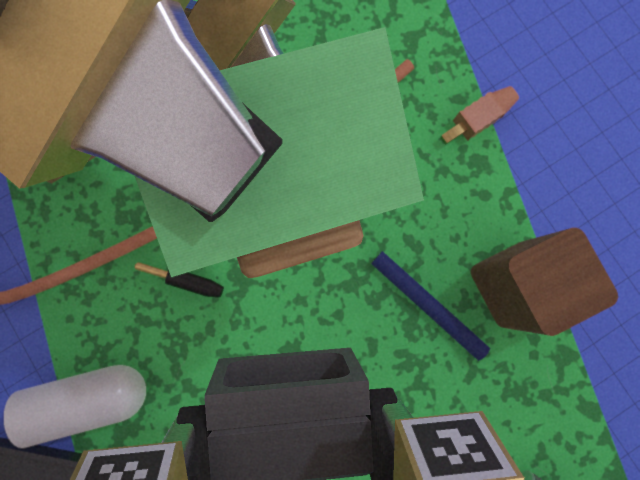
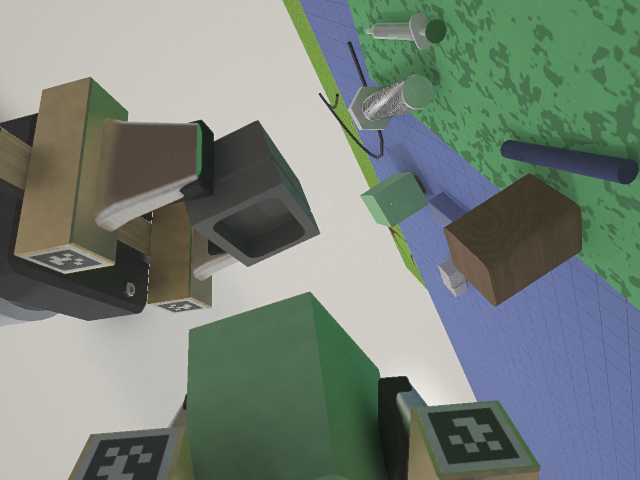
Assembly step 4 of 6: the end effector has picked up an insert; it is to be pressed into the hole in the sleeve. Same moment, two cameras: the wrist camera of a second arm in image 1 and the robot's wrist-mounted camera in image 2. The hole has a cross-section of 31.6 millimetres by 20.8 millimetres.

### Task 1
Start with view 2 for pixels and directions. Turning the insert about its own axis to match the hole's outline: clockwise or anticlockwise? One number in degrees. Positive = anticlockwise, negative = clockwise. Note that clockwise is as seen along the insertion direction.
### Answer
-3
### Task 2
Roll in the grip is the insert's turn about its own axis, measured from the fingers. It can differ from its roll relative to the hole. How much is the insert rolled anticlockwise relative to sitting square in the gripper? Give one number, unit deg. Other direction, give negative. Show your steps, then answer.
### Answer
Across its leading end, its midline runs from (265, 337) to (325, 318)
Square in the fingers, that would run from (261, 331) to (327, 324)
So it's rolled about 22° anticlockwise
Answer: +22
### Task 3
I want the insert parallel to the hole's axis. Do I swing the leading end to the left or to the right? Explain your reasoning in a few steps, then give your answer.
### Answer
Leading end at (294, 328)
30 mm back along its center line: (307, 436)
If it were straight, that would be at (331, 434)
The difference has a component of 23.2 px to the left
At about 3.95 px/mm, that's 23.2 / 3.95 = 5.9 mm
Its back end leans asin(5.9 / 30) = 11° that way, so its leading end points to the right
Answer: left
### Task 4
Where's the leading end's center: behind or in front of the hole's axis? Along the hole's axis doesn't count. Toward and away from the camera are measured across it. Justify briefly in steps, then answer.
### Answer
View 2: leading end at (294, 328), hole at (262, 230)
View 1: leading end at (301, 253), hole at (286, 368)
Let g be the gap along the axis, d the offset away from view 2's camera, and s the offset to the right in view 2
s ≈ -0.4 mm
In view 2 it looks 29.4 mm out along the axis: 0.88 g + 0.47 d = 29.4
In view 1 it looks 5.7 mm across the axis (right is positive): 0.97 d + 0.24 s = 5.7
Solving: g = 30.2 mm, d = 6.0 mm
Answer: behind
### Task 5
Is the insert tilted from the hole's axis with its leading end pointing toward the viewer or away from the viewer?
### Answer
away
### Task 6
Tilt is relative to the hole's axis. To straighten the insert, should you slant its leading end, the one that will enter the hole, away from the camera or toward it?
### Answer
toward
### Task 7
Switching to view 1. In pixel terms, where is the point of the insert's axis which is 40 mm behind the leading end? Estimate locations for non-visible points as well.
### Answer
(255, 95)
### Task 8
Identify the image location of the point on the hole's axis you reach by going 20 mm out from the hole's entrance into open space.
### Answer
(281, 292)
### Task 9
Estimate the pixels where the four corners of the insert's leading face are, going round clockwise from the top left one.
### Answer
(245, 261), (347, 229), (364, 243), (246, 280)
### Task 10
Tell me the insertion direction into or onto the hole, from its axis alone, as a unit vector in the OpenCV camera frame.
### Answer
[0.06, 1.00, 0.06]
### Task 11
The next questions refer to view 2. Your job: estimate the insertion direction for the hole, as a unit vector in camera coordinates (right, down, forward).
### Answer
[-0.34, -0.84, 0.42]
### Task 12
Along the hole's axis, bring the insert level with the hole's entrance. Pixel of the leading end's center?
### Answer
(264, 239)
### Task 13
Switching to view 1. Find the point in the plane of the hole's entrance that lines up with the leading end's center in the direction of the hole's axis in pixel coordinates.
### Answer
(308, 368)
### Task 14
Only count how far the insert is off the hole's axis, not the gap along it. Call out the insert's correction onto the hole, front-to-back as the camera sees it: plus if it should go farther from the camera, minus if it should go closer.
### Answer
+1.6 mm
